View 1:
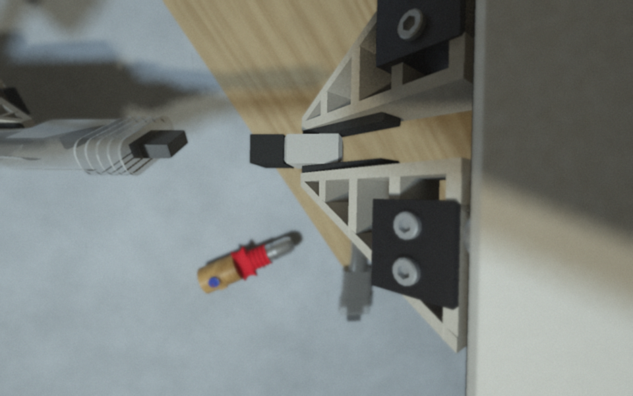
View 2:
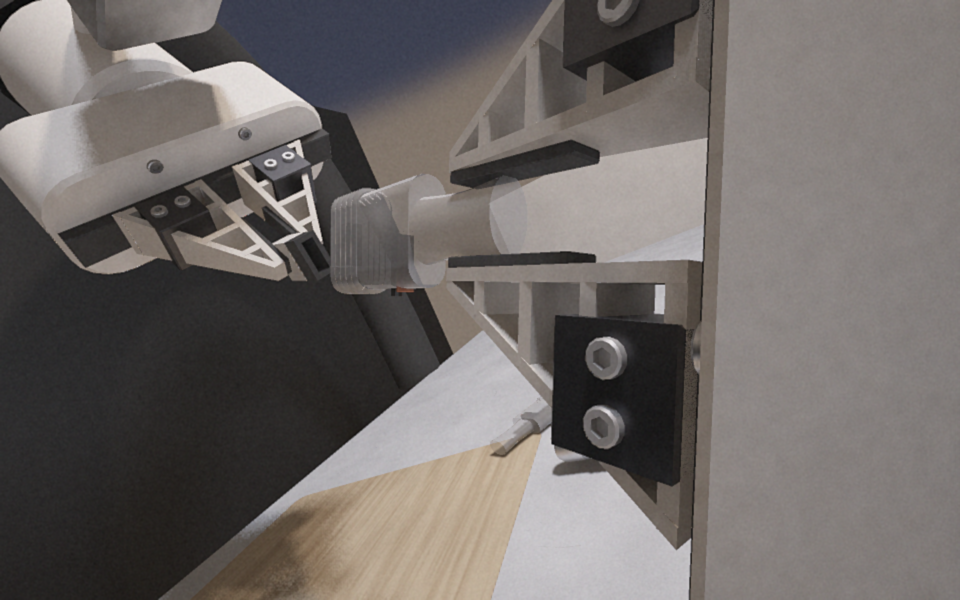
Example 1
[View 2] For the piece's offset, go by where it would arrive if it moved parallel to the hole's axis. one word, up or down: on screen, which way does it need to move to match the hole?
down
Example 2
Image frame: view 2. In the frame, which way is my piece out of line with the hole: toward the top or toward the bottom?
top
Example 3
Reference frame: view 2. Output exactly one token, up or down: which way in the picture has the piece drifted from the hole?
up
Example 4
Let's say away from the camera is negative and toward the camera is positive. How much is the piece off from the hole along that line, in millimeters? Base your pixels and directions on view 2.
+3 mm
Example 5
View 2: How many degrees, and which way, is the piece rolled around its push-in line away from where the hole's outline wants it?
33° clockwise.
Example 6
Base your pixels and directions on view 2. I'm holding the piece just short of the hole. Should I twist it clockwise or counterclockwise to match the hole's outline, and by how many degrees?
Counterclockwise, 33 degrees.
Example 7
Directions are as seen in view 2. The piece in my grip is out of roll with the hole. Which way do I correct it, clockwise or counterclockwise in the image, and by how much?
Counterclockwise, by 33°.
